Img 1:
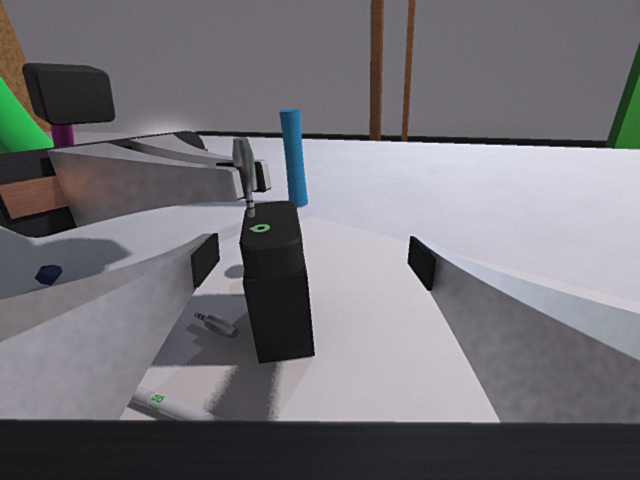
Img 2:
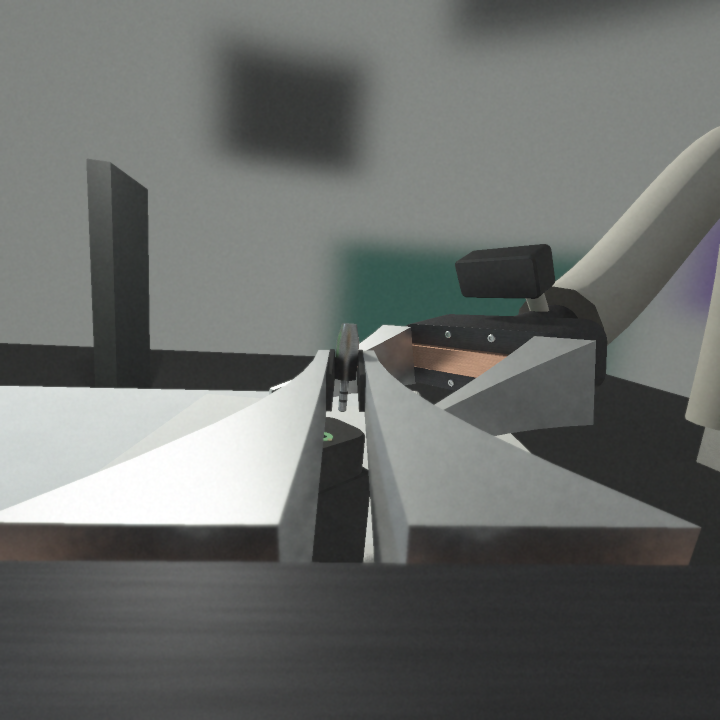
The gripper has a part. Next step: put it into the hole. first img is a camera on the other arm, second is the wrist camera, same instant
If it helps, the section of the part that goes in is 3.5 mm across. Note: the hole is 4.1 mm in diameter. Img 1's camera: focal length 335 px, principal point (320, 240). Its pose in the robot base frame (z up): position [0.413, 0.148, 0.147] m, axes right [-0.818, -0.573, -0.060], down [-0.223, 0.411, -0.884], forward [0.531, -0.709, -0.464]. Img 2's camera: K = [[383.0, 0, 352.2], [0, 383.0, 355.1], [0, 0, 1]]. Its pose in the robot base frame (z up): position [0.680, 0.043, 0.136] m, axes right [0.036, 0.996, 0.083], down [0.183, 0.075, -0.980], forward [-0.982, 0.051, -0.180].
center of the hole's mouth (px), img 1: (260, 228)
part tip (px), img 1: (251, 216)
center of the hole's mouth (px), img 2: (321, 436)
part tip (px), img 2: (342, 411)
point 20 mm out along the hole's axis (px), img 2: (325, 389)
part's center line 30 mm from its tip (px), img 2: (348, 339)
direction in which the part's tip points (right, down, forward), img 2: [-0.09, 0.99, 0.15]
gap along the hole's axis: 10.3 mm
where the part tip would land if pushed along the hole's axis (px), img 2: (340, 434)
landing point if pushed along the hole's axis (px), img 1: (254, 235)
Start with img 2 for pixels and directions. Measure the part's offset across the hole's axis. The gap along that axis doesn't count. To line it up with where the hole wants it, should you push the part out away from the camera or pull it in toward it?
Pull in
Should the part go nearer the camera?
Yes
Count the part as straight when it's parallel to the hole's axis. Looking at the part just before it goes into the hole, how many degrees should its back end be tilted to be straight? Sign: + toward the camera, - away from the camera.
+2°
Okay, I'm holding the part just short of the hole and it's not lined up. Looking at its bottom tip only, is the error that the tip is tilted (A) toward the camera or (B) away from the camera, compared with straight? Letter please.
A
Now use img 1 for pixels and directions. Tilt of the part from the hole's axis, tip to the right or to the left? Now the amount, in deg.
left, 1°
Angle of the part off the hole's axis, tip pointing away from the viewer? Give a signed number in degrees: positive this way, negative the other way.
2
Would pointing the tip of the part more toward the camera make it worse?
No
